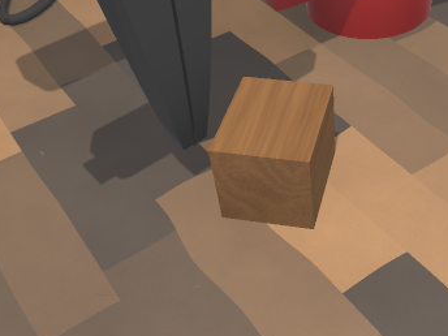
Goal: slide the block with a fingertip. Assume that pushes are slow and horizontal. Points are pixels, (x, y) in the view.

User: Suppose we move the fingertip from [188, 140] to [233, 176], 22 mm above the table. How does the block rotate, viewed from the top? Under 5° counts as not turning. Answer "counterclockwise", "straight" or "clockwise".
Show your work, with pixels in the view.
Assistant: In the view, it goes mostly right.
The center of mass is at [277, 151].
The push's line passes below the center of mass.
Pushing right, below the center of mass, turns it counterclockwise.
Answer: counterclockwise
